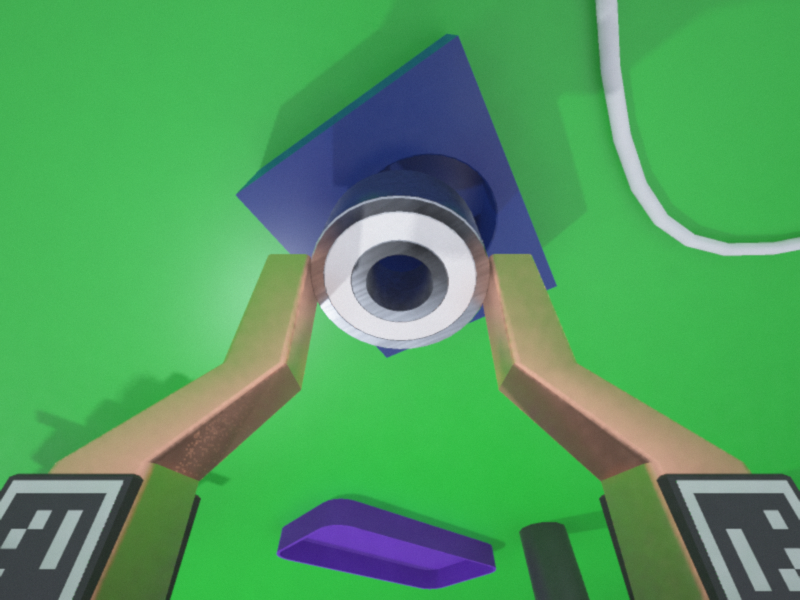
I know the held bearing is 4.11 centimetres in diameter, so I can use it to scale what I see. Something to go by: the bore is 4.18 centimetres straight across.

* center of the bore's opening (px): (425, 228)
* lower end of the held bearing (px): (401, 247)
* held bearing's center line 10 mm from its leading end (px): (400, 265)
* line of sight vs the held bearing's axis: 27°
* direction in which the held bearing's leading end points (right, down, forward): [0.02, -0.58, 0.81]
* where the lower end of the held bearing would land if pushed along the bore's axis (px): (400, 228)
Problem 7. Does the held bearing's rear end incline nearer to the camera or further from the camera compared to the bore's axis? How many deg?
nearer, 3°
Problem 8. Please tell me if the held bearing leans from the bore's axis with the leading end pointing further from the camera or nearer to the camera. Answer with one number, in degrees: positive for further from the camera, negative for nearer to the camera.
3
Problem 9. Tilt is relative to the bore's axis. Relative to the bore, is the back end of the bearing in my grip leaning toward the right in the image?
No
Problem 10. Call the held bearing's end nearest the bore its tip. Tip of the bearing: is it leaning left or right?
Right.
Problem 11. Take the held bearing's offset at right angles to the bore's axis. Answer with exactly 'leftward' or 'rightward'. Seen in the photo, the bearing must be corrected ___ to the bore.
rightward
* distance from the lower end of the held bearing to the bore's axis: 7 mm
